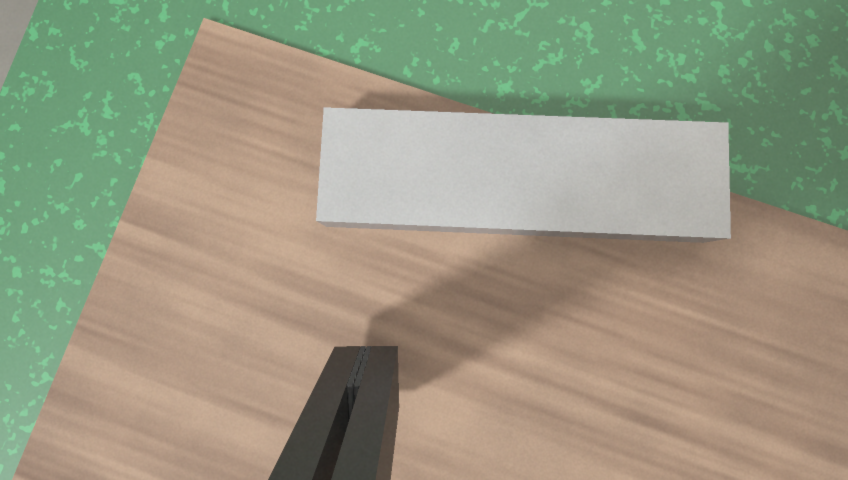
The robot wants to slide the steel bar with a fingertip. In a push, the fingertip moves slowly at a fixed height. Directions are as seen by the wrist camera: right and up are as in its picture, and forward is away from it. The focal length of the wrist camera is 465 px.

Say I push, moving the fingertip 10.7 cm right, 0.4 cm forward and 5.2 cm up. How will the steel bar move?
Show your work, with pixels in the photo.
The push goes from (367, 376) to (705, 208).
In the photo, it goes mostly right.
The center of mass is at (518, 176).
The push's line passes below the center of mass.
Pushing right, below the center of mass, turns it counterclockwise.
Answer: It slides, and turns counterclockwise by about 15° (seen from above).

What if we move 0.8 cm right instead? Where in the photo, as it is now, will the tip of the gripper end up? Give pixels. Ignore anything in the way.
(392, 376)
